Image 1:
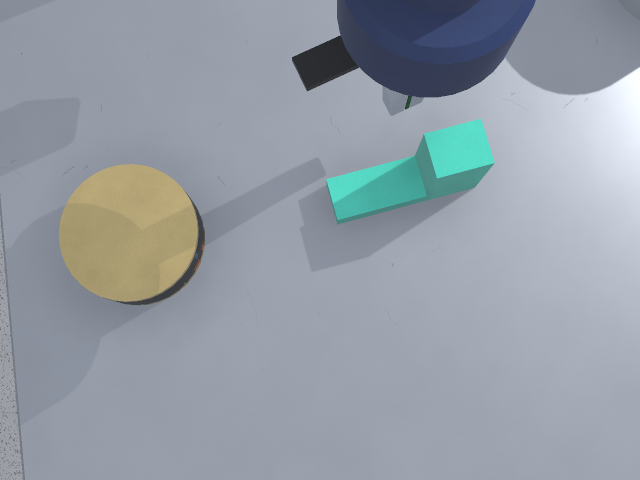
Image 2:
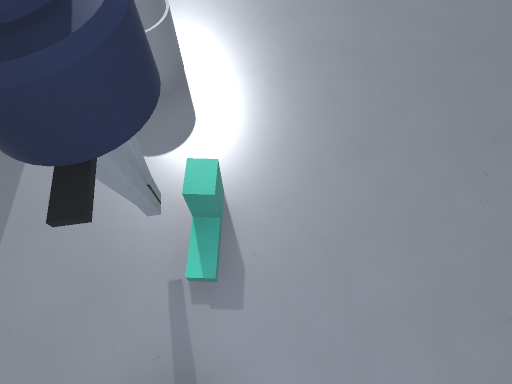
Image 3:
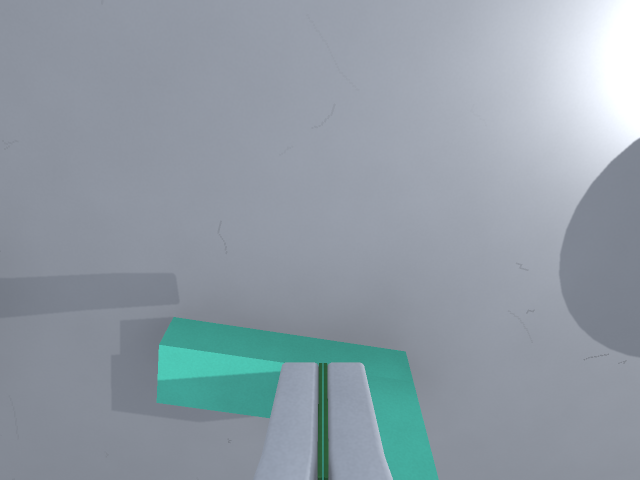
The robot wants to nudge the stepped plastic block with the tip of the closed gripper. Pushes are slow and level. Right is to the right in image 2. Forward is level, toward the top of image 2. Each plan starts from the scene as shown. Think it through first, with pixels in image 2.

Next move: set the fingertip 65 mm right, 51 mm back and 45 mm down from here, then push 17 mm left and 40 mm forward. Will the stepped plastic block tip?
Center of mass: [205, 210]
Path: [229, 274] to [214, 233]
The push is 11 mm up, and the edge of the base is 16 mm past the center of mass.
Tipping takes table friction over about 1.5, and most tables have less.
Answer: No

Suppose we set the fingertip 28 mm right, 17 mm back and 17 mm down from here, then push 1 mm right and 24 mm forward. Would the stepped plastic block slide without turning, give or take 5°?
Center of mass: [205, 210]
Path: [187, 229] to [190, 204]
Looking along the push, its line passes 12 mm left of the center of mass.
Pushing on the left turns it clockwise.
Answer: No.

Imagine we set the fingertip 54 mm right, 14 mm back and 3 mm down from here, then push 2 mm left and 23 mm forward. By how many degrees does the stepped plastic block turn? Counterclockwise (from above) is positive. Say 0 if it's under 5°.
Center of mass: [205, 210]
Path: [215, 220] to [215, 196]
Looking along the push, its line passes 12 mm right of the center of mass.
Pushing on the right turns it counterclockwise.
Answer: 17
